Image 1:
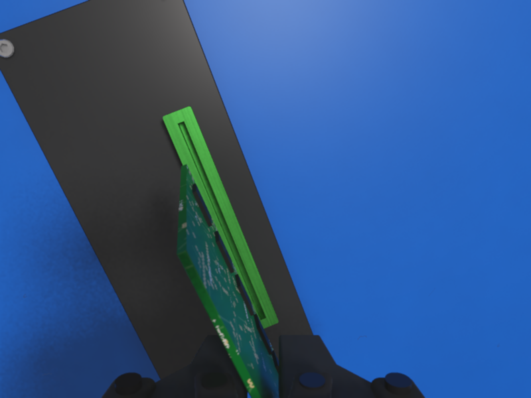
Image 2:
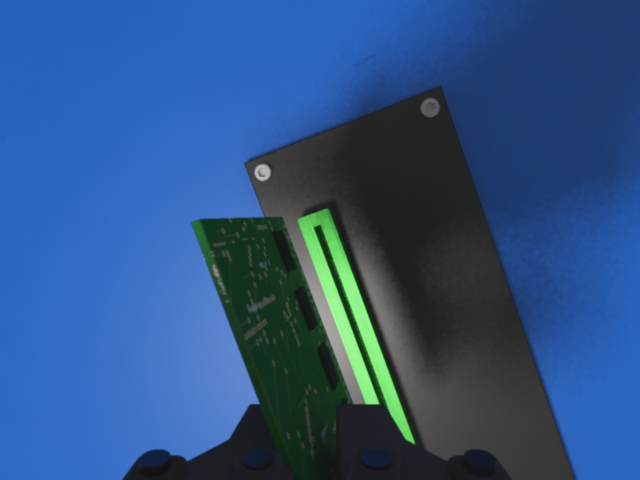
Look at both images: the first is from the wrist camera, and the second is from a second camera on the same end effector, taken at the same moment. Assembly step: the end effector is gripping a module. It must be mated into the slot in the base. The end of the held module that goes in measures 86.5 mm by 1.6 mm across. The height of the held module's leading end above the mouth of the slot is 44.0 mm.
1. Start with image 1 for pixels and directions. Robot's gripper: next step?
Tilt the module's rear end 5.3 deg toward the camera, pivoting on its leading end. Move the module 2.0 mm left and 8.0 mm toward the camera. Then guide it straight in.

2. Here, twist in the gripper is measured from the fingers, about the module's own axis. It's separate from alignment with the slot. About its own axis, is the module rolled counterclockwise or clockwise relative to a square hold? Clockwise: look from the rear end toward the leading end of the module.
Counterclockwise
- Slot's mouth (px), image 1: (224, 227)
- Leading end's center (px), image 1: (243, 292)
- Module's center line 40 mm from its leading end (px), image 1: (266, 386)
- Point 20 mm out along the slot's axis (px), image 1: (227, 243)
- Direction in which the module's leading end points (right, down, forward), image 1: [-0.16, -0.32, 0.93]
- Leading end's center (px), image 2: (340, 377)
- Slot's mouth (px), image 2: (362, 347)
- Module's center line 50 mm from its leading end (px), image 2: (303, 471)
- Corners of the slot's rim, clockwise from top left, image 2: (314, 230), (321, 227), (408, 460), (400, 462)
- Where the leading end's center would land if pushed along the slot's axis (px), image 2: (352, 325)
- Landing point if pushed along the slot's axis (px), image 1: (233, 245)
